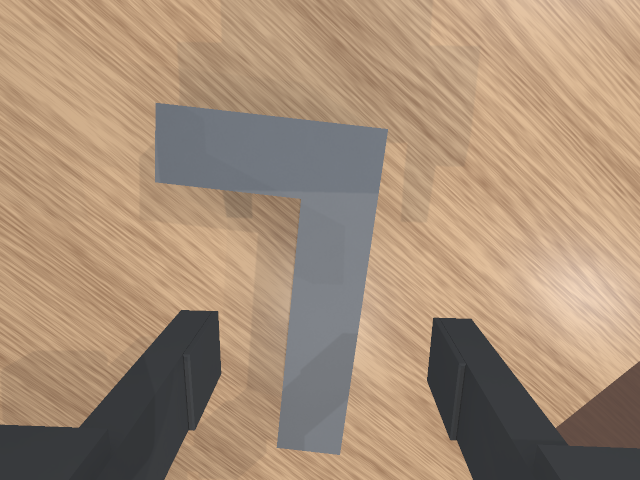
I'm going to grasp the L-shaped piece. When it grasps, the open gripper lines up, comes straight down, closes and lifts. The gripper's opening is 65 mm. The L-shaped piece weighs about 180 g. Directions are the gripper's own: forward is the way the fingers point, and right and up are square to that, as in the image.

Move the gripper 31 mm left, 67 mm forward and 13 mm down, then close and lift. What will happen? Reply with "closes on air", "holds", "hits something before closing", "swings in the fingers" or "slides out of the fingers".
hits something before closing

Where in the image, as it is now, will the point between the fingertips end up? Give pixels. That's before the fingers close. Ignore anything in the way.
(262, 297)

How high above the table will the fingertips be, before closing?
6 mm

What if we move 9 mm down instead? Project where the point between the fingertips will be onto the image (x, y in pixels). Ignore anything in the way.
(323, 371)

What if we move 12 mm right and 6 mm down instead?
(361, 365)

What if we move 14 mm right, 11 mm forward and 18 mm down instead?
(364, 379)
